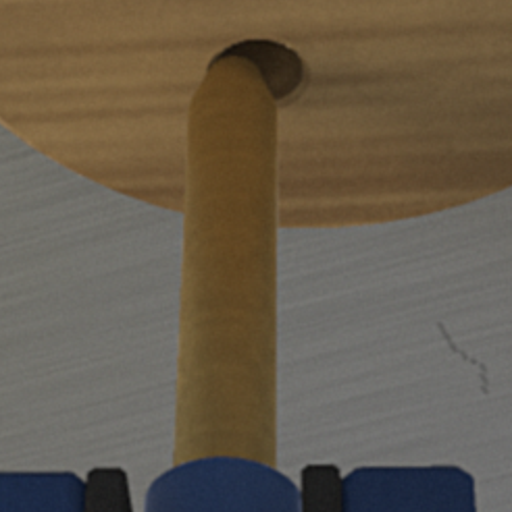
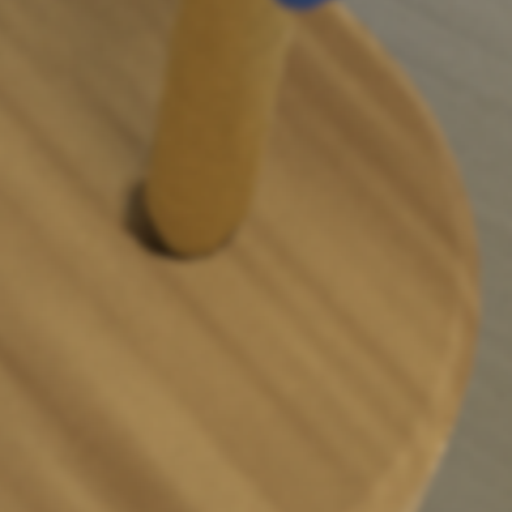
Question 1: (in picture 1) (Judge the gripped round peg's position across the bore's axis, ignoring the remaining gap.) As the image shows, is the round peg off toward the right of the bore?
No

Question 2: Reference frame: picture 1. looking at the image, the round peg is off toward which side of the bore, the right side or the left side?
the left side

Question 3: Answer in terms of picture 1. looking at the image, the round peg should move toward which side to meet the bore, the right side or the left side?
the right side

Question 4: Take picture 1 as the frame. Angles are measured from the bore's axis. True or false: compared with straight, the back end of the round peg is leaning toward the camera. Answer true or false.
true

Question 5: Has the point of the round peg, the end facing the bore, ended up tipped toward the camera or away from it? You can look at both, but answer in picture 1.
Away from it
